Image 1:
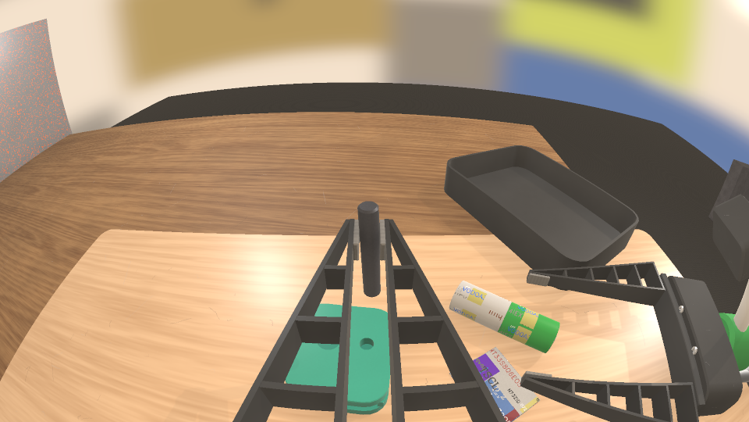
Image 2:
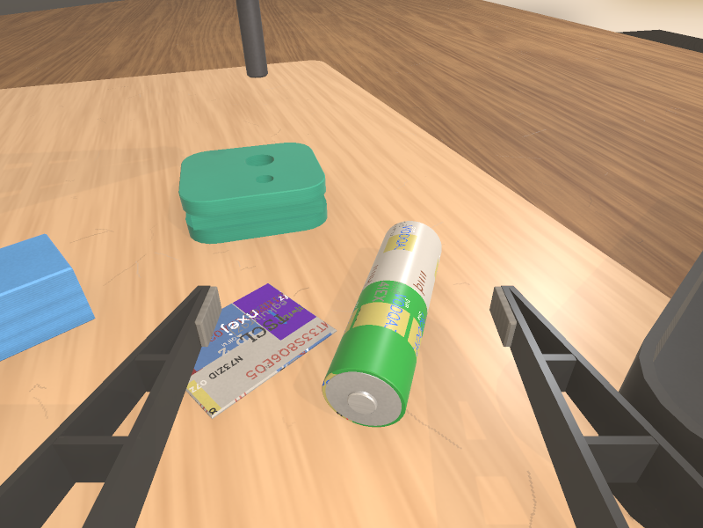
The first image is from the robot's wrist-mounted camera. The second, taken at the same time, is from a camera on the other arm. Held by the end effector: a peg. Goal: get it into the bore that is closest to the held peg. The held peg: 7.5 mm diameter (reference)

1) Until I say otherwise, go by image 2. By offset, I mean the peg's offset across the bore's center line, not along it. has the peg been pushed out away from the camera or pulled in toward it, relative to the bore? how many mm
pulled in toward the camera, 3 mm
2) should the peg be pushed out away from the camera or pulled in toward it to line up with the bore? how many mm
pushed out away from the camera, 3 mm
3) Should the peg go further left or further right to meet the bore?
left
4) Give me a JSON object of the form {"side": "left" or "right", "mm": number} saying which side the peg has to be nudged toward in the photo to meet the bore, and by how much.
{"side": "left", "mm": 3}
